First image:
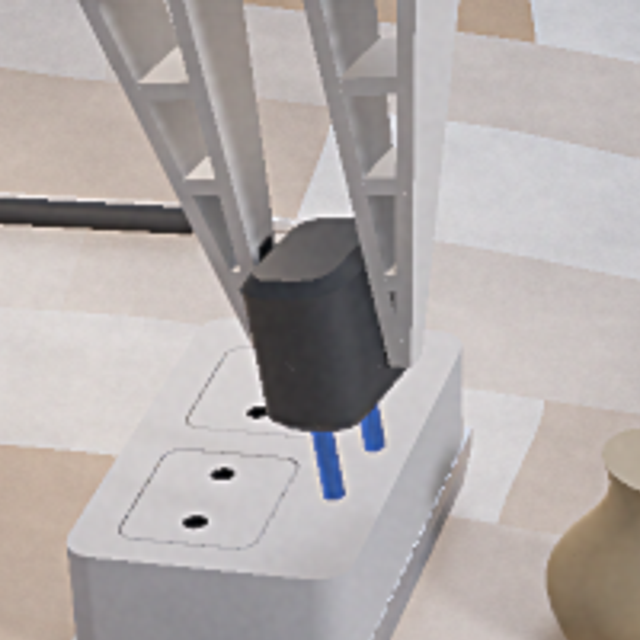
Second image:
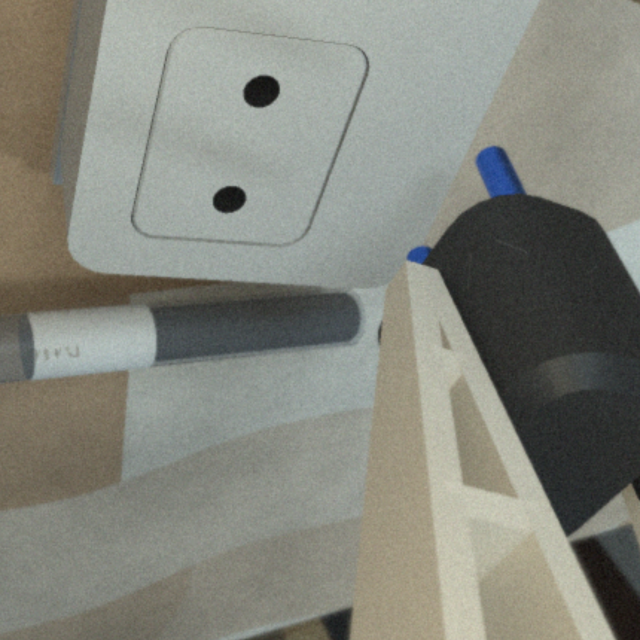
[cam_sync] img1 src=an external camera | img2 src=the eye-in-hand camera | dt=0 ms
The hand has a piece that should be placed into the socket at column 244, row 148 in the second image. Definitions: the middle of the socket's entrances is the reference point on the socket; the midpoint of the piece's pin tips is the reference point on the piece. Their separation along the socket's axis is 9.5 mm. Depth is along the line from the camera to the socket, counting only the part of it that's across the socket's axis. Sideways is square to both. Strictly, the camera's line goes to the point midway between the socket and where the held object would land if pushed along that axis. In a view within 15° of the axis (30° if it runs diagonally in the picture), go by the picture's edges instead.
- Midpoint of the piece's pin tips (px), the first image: (355, 472)
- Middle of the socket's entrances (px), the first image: (209, 497)
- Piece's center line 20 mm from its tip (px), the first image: (338, 382)
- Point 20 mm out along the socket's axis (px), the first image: (203, 411)
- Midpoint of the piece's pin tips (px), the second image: (453, 208)
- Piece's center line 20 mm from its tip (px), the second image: (489, 298)
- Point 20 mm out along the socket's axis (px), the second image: (274, 234)
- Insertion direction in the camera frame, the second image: [-0.13, -0.67, 0.73]
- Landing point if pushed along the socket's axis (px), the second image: (432, 170)
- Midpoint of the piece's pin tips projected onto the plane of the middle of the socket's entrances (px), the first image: (356, 513)

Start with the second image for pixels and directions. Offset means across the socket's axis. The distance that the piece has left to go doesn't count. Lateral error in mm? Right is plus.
23.5 mm

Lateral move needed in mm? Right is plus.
-23.5 mm

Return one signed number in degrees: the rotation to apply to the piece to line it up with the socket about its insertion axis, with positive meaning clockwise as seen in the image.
-9.6

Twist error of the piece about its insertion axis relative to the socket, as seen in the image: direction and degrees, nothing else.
clockwise 9.6°

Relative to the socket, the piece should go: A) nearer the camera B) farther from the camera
A

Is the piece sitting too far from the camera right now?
Yes

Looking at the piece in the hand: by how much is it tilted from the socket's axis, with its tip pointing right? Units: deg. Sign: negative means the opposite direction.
6.0

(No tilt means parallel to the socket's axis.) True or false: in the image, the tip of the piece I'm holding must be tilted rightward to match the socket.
False

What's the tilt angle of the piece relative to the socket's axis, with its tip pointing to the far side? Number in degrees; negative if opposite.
4.8

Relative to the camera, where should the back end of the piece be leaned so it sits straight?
Away from the camera

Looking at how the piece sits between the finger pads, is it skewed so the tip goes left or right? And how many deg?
0.0°

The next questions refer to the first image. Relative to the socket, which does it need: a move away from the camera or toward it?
away

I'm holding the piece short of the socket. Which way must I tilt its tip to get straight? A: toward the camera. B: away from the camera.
B
